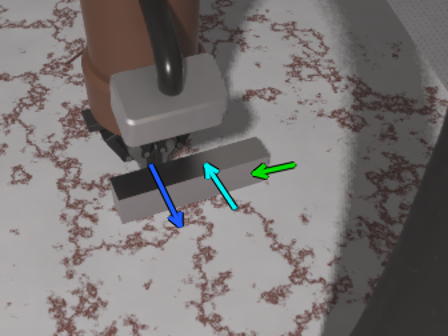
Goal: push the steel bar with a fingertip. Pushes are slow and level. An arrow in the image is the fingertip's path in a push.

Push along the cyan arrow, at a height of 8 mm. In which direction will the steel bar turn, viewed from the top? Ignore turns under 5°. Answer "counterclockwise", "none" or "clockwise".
counterclockwise
